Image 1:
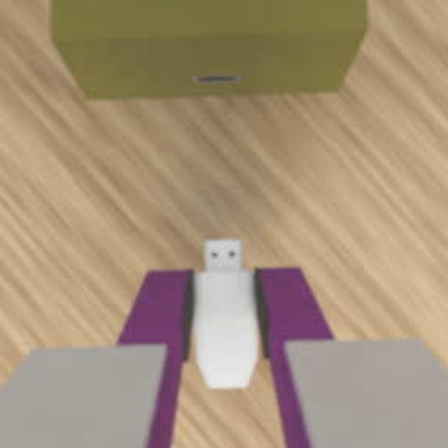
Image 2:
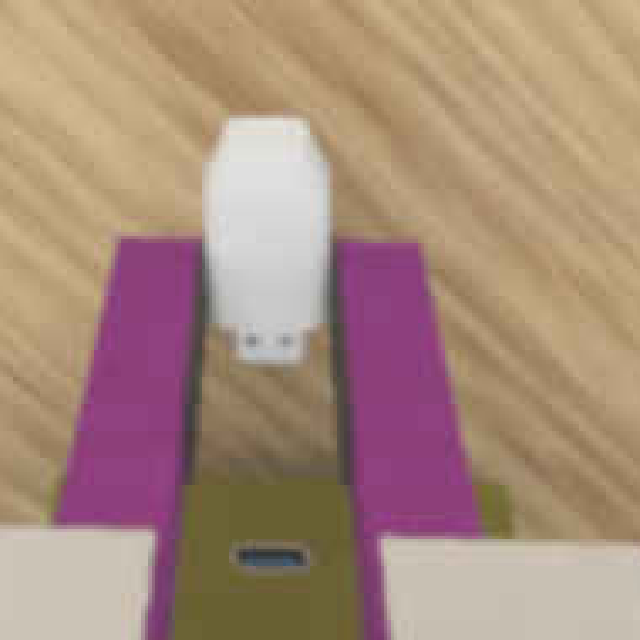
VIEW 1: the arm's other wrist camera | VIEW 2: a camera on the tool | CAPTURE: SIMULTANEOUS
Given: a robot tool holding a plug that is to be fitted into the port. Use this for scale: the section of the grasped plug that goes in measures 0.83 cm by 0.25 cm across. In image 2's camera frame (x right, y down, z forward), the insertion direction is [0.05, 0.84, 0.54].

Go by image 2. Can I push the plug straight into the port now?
Yes. It's lined up and straight, so push it straight in.

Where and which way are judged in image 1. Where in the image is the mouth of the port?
(216, 78)

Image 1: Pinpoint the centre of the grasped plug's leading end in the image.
(222, 239)

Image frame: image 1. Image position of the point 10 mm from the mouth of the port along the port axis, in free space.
(218, 124)

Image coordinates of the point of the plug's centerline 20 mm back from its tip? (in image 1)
(225, 333)

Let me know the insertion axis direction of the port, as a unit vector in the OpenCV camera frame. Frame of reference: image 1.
[-0.03, -1.00, 0.05]

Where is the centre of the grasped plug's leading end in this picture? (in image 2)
(268, 354)

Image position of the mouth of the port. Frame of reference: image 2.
(271, 557)

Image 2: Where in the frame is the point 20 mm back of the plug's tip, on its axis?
(267, 216)

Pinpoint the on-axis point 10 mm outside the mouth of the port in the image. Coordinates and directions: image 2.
(270, 503)

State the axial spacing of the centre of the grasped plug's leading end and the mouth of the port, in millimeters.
35

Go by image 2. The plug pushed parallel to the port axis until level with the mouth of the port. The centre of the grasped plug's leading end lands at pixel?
(270, 558)

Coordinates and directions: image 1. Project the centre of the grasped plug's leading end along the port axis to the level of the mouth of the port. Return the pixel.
(217, 78)

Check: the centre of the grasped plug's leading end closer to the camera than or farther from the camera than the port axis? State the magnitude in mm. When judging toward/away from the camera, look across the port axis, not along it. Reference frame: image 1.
0 mm

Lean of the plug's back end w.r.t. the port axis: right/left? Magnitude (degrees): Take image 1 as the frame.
0°
